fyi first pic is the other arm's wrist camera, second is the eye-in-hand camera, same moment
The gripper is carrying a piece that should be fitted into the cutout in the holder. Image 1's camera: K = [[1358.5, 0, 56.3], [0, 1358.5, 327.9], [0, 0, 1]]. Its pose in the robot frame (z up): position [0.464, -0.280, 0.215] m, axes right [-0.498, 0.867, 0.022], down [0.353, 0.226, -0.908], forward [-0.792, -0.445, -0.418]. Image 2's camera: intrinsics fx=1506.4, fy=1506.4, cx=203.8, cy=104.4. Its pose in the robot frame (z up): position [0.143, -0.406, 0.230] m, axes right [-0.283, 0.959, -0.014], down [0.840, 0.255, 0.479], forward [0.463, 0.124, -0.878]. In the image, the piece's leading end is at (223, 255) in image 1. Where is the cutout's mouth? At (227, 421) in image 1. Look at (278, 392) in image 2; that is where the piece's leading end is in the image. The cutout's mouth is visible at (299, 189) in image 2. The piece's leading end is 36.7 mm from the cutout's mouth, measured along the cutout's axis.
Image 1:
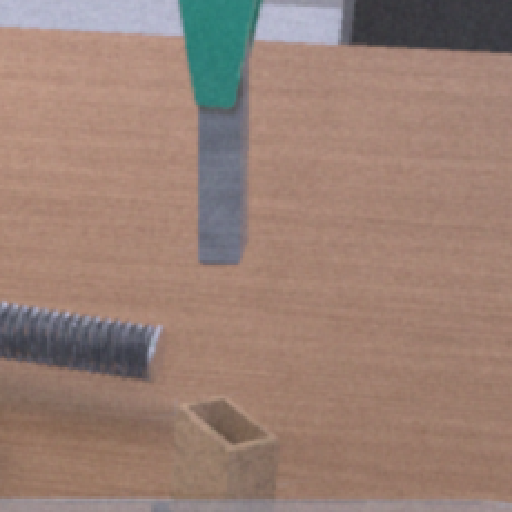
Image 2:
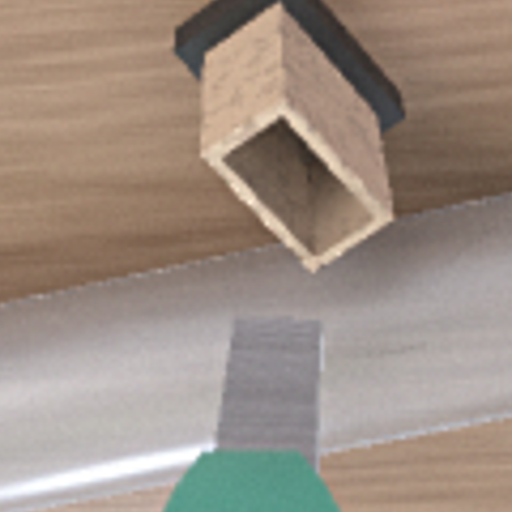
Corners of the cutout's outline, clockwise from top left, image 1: (186, 406), (222, 398), (270, 436), (232, 445)
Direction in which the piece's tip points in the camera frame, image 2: [0.09, -0.38, 0.92]
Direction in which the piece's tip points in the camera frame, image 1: [0.03, 0.95, 0.30]
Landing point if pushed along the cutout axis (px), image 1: (210, 418)
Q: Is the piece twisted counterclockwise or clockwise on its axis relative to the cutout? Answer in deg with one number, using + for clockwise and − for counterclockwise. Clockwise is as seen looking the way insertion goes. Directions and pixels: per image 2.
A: 38
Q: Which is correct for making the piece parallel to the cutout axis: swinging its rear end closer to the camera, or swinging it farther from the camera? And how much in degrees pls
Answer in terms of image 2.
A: Farther, 7°
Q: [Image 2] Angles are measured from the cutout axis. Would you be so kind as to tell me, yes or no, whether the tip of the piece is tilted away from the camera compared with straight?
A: Yes
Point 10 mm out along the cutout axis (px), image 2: (302, 236)
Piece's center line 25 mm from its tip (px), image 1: (224, 128)
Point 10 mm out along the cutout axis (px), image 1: (230, 378)
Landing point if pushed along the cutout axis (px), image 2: (269, 189)
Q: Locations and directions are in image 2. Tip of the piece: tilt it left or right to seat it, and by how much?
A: Left by 4°
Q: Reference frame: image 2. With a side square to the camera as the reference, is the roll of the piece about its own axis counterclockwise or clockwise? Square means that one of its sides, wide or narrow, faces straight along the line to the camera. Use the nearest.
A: Counterclockwise
